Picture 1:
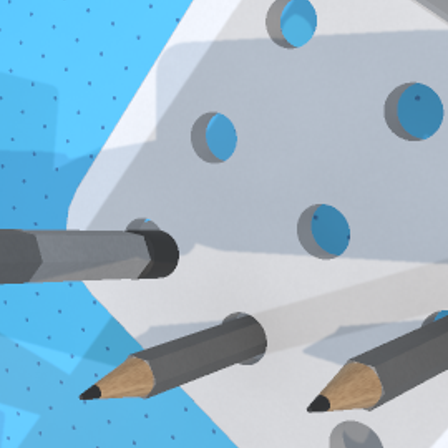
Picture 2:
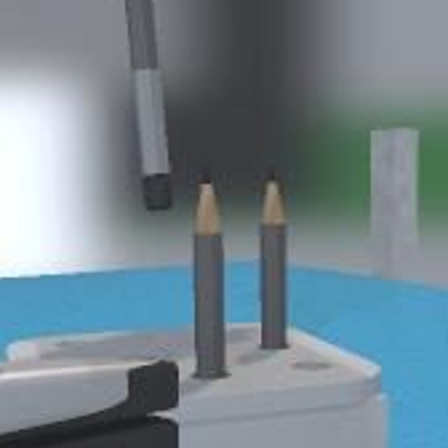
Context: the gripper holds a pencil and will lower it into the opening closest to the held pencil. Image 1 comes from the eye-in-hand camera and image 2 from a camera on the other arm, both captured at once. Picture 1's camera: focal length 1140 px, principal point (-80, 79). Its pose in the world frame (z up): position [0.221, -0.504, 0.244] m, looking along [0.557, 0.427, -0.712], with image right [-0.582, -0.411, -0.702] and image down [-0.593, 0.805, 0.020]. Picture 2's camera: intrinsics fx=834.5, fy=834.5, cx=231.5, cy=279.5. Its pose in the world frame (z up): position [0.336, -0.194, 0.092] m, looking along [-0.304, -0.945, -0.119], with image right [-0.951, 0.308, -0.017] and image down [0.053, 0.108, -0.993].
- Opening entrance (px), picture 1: (323, 231)
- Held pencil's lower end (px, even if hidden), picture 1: (161, 254)
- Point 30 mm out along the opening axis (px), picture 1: (241, 252)
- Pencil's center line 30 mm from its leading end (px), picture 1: (52, 255)
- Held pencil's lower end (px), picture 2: (159, 210)
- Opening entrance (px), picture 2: (183, 354)
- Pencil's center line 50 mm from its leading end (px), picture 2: (141, 26)
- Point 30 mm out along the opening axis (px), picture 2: (180, 249)
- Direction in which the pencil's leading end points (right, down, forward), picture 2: [0.10, 0.99, 0.02]
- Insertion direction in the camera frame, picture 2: [0.02, 0.99, 0.12]
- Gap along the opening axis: 41.3 mm
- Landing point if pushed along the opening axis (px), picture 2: (163, 359)
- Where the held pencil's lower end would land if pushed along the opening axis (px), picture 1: (281, 225)
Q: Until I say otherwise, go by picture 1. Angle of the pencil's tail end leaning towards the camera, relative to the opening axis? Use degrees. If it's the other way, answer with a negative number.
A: 4.0
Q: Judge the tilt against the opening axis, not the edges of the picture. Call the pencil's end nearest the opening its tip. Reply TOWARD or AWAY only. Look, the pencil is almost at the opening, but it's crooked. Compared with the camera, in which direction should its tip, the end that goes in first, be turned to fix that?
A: TOWARD
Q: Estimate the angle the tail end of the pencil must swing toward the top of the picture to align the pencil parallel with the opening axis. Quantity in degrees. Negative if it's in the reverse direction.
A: -6.2
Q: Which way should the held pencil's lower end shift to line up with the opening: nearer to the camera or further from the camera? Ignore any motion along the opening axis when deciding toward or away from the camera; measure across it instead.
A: Nearer
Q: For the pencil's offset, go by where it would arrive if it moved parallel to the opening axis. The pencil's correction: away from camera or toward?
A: Toward the camera.
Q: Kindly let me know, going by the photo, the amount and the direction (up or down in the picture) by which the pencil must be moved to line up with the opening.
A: Down, 2.8 mm
